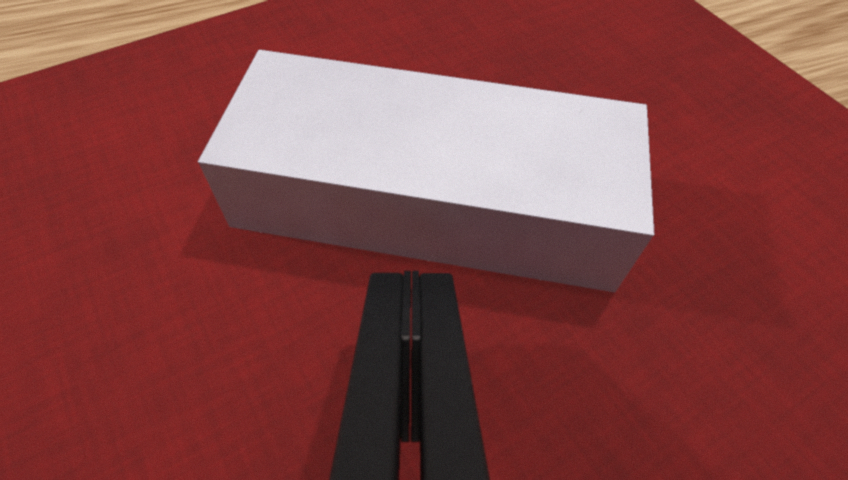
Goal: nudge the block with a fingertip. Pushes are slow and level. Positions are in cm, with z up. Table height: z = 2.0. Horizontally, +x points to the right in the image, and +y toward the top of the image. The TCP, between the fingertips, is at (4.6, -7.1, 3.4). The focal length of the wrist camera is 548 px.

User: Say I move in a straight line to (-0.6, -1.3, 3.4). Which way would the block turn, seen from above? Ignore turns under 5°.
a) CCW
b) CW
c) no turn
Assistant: b

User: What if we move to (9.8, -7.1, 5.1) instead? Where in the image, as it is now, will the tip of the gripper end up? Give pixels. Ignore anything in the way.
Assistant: (655, 281)

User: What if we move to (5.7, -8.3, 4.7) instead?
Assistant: (462, 339)
